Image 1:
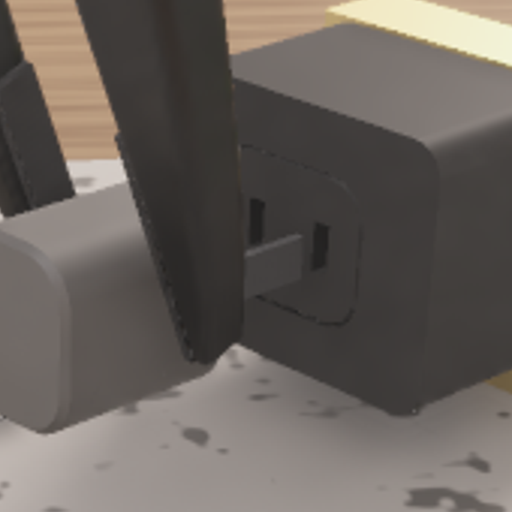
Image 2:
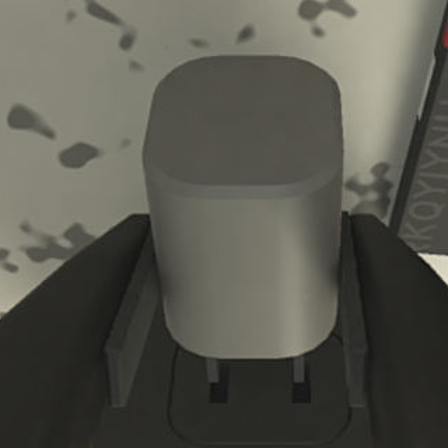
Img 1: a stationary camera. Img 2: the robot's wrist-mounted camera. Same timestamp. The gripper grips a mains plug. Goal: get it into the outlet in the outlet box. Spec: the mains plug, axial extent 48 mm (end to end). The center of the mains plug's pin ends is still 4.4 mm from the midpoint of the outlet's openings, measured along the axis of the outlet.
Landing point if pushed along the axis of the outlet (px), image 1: (290, 235)
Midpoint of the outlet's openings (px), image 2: (260, 382)
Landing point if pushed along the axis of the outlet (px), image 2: (257, 384)
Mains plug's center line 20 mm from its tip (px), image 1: (164, 279)
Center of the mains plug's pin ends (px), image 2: (256, 366)
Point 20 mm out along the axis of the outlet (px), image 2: (256, 297)
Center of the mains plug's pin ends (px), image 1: (268, 242)
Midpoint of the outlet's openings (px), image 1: (287, 236)
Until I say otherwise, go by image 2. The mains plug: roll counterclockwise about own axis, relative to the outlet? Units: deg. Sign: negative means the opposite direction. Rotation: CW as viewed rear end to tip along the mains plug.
0
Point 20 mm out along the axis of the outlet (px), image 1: (185, 272)
